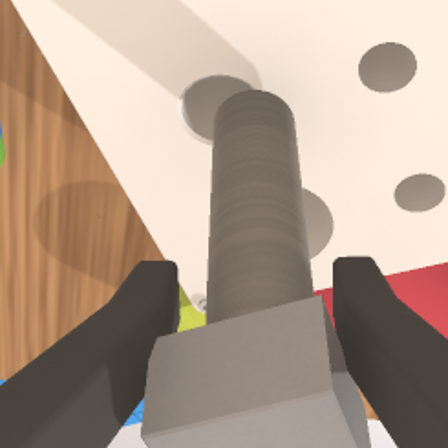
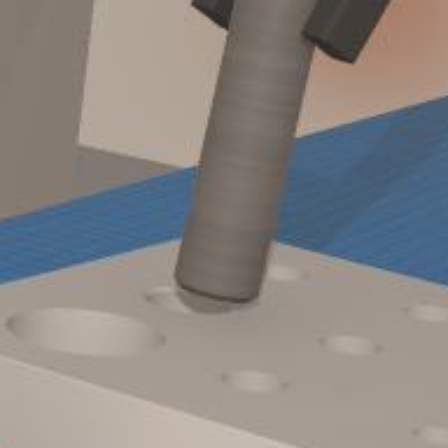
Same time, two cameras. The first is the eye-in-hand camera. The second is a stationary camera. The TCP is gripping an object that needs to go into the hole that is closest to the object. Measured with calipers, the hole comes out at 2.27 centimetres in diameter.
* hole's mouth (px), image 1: (221, 112)
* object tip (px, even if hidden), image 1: (254, 122)
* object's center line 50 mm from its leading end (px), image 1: (258, 237)
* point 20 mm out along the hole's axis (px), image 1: (218, 157)
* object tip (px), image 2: (214, 292)
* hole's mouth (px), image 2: (190, 300)
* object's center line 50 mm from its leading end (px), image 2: (257, 102)
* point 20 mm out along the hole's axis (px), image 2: (199, 225)
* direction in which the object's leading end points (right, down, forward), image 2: [-0.22, 0.97, 0.11]
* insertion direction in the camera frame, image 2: [-0.13, 0.98, 0.16]
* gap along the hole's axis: 5 mm
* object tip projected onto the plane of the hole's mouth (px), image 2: (212, 309)
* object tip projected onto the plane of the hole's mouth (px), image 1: (254, 112)

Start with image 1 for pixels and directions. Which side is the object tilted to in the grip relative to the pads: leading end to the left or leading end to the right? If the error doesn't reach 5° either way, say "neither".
neither

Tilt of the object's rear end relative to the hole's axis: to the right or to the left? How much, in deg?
right, 1°

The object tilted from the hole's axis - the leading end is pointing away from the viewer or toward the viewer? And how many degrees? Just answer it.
away, 6°

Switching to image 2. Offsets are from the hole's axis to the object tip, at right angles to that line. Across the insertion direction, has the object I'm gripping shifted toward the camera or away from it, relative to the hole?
It has shifted toward the camera.

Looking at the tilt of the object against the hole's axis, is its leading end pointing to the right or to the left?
left

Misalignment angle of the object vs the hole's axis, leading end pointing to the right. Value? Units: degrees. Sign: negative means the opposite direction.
-5
